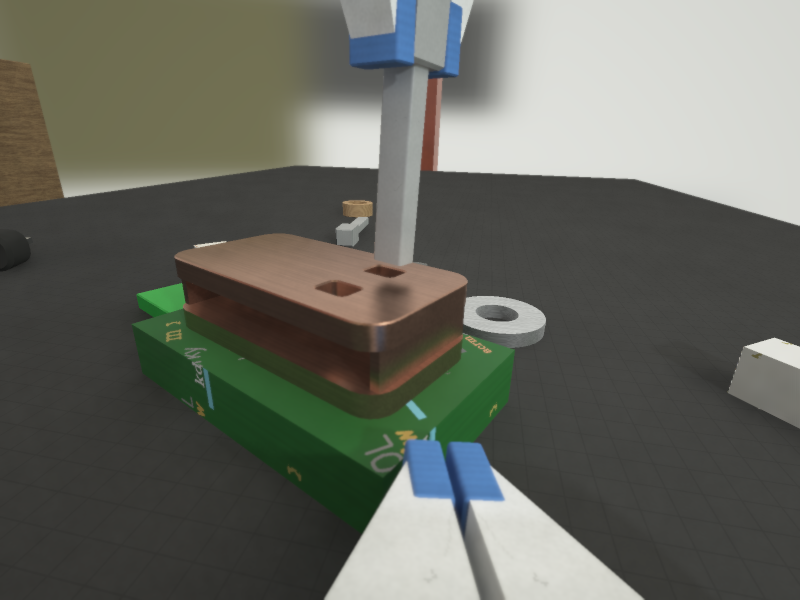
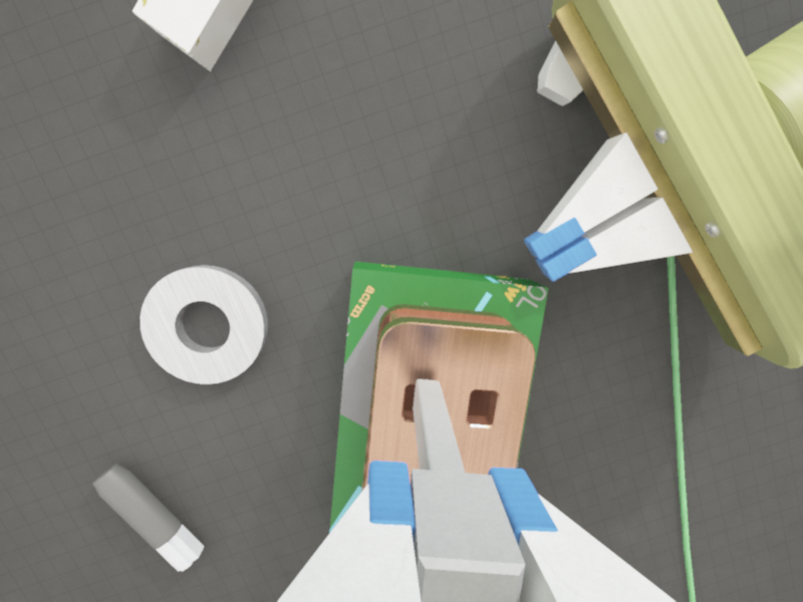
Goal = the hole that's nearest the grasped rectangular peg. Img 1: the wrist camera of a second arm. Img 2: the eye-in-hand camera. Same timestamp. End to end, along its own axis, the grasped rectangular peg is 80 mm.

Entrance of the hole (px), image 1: (384, 270)
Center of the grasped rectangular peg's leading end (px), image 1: (393, 260)
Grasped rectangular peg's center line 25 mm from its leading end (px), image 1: (398, 180)
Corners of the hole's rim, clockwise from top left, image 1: (361, 270), (378, 264), (407, 271), (390, 277)
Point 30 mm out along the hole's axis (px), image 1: (385, 178)
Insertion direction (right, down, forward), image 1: [-0.02, 0.94, 0.35]
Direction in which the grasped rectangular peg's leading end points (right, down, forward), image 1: [-0.07, 0.94, 0.33]
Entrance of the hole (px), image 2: (418, 403)
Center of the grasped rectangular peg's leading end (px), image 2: (426, 396)
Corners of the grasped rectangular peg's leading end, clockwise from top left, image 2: (416, 378), (440, 381), (436, 413), (412, 411)
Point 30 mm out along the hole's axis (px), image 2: (428, 452)
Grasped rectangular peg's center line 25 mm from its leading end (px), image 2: (433, 432)
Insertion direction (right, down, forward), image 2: [-0.06, -0.20, 0.98]
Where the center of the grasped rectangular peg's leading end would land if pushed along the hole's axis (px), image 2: (424, 390)
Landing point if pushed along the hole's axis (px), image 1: (392, 274)
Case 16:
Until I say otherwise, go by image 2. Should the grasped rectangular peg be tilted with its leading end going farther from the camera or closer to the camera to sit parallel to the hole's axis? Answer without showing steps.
Closer
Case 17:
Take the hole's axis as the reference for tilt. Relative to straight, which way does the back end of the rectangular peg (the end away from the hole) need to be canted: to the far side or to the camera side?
Far side
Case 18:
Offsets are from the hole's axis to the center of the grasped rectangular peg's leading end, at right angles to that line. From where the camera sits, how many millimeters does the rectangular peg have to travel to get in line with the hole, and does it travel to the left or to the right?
3 mm, to the left
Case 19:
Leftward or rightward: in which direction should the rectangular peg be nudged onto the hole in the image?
Leftward
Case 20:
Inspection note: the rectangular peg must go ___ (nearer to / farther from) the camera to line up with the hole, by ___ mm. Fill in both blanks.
Farther from, 4 mm
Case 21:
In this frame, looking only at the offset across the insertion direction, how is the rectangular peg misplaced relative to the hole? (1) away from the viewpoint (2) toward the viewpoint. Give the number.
2
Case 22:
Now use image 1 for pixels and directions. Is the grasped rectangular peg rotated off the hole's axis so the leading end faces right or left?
Left
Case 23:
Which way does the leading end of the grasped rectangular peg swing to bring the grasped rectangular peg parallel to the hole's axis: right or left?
Right
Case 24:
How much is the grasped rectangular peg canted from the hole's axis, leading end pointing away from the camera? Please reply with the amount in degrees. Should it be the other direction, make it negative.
-1.2
